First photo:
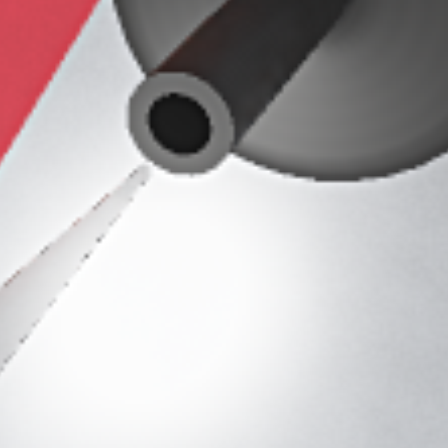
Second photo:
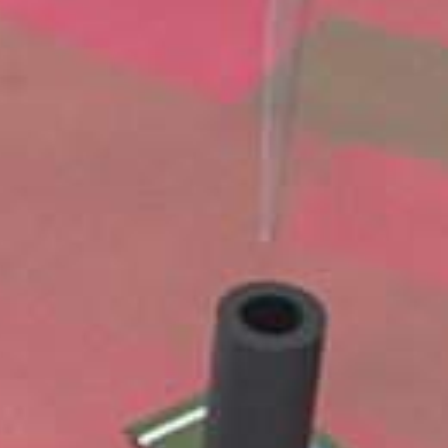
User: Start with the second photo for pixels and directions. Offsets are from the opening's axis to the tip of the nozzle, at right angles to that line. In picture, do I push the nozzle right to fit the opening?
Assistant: Yes

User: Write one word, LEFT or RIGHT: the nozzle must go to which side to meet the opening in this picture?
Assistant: RIGHT

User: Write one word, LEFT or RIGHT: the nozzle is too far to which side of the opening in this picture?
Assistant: LEFT

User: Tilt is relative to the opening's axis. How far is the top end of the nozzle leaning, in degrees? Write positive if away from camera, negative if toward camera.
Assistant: +2.2°

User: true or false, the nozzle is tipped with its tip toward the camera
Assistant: true

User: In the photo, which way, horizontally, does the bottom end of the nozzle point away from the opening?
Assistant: Right
